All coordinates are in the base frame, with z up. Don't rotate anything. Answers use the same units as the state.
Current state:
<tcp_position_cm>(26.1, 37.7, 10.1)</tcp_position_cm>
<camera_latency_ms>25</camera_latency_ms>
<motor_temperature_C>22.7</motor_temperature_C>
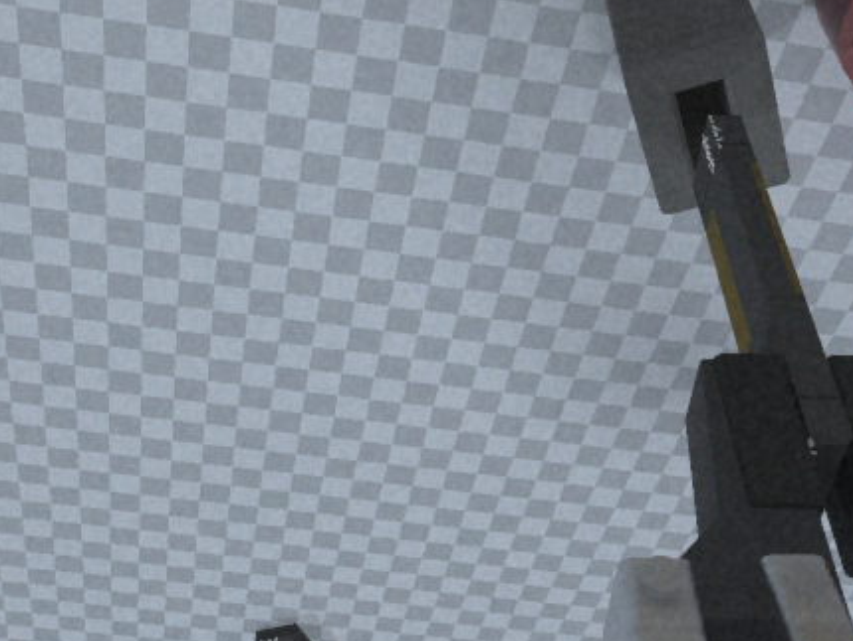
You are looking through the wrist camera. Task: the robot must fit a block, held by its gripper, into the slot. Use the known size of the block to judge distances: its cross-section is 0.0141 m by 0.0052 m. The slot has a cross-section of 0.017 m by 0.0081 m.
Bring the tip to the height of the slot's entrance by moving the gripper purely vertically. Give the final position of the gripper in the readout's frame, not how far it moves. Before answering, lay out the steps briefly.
Now at (26.1, 37.7, 10.1)
Move by (0.0, 0.0, -0.7)
x: 26.1 + 0.0 = 26.1
y: 37.7 + 0.0 = 37.7
z: 10.1 - 0.7 = 9.4
=> (26.1, 37.7, 9.4)
